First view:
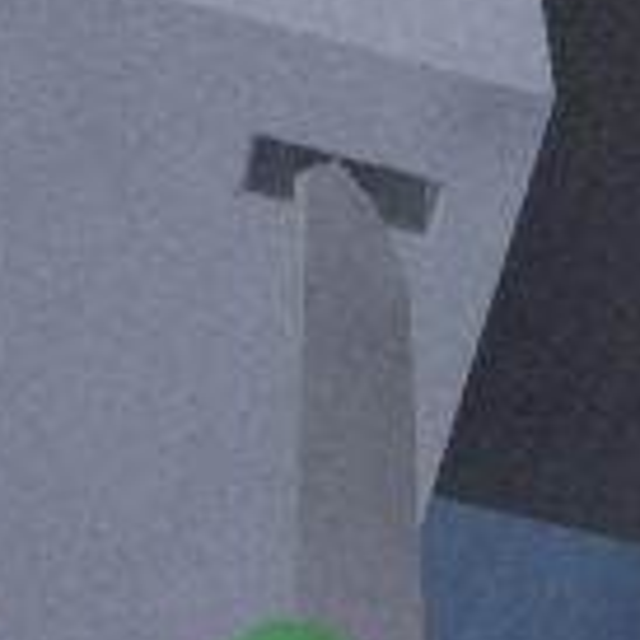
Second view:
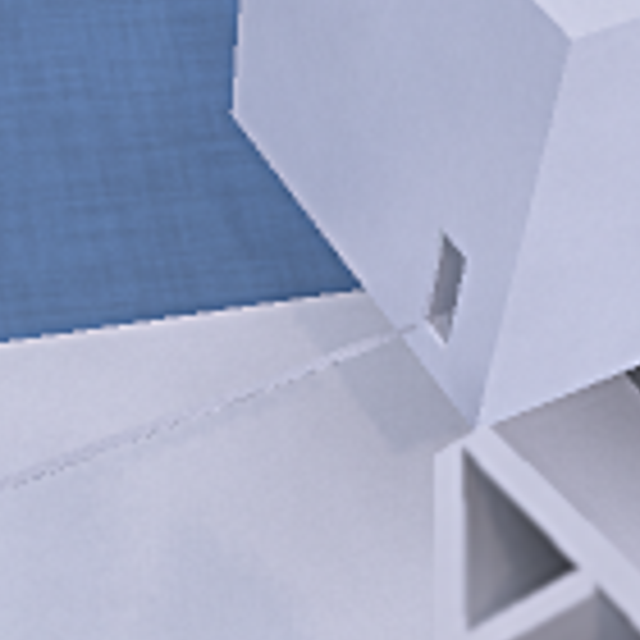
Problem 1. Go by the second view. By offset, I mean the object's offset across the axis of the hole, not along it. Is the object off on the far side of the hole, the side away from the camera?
No
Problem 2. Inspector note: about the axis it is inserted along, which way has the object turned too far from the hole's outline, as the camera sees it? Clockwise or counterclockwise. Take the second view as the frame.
clockwise
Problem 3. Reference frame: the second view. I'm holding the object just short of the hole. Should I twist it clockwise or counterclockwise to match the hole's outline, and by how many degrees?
Counterclockwise, 35 degrees.
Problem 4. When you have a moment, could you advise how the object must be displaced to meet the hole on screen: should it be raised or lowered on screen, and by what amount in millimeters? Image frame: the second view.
Raised, 3 mm
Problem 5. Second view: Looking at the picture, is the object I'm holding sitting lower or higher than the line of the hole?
lower
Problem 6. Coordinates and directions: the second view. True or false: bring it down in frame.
False
